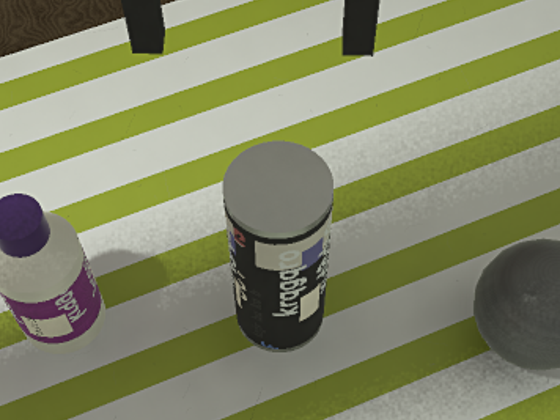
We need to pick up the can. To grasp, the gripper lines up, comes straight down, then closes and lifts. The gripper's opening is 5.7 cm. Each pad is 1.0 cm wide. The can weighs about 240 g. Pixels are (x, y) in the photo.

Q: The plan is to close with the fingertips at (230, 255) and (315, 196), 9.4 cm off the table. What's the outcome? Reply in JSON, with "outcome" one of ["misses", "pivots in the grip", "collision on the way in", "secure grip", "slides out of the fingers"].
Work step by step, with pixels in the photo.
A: Way in: clear.
The fingers overlap it by 4.0 cm from their tips.
Width at the pads: 5.2 cm
Once gripped, the pads press on it head-on.
Weight: about 240 g
Center of mass: (279, 257), 0.4 cm horizontally from the middle of where it's gripped
The pads can hold that.
Answer: {"outcome": "secure grip"}
